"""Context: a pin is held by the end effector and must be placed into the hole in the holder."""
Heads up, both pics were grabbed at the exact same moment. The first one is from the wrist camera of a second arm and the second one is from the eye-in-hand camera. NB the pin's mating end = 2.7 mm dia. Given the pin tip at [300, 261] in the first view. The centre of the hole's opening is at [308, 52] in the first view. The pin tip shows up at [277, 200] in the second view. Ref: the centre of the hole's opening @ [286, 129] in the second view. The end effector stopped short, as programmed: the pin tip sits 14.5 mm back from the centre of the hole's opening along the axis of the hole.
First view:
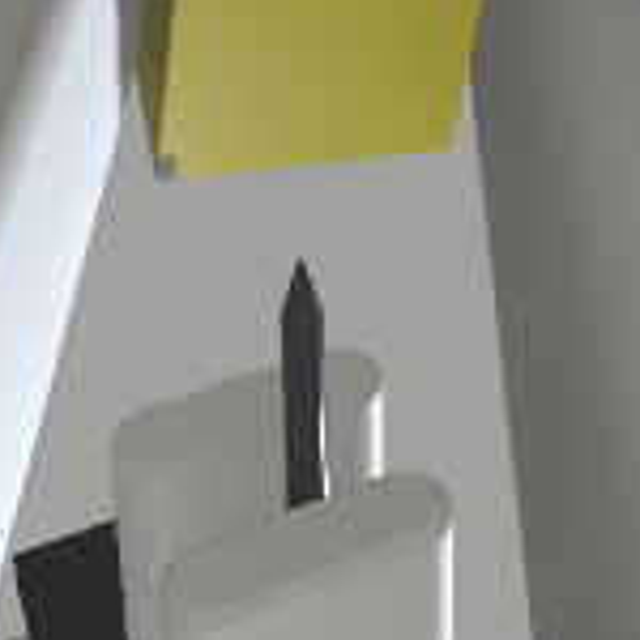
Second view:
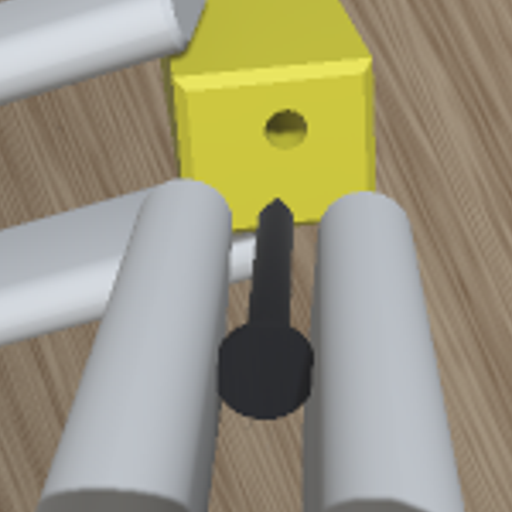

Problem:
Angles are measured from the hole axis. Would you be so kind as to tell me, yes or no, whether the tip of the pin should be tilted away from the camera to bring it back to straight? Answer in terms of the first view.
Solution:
No
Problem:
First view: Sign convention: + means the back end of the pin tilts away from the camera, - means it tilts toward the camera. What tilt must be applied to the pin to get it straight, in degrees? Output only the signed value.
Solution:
+6
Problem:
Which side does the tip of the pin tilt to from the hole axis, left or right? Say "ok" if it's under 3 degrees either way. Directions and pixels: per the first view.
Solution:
Left
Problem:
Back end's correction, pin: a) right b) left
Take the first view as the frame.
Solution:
b
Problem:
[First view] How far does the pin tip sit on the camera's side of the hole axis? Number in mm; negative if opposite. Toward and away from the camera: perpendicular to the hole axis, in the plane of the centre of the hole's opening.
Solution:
+2.4
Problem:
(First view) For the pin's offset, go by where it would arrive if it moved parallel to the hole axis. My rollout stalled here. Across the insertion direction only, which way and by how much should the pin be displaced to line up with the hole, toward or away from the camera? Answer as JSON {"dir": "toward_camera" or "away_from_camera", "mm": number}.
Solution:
{"dir": "away_from_camera", "mm": 2.4}
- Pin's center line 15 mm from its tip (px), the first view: [305, 445]
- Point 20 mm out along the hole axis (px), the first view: [271, 288]
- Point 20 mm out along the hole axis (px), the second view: [324, 236]
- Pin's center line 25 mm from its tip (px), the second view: [266, 352]
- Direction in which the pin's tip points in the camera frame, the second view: [-0.02, -0.29, 0.96]
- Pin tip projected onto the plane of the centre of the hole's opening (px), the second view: [254, 126]
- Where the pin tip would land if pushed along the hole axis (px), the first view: [329, 84]
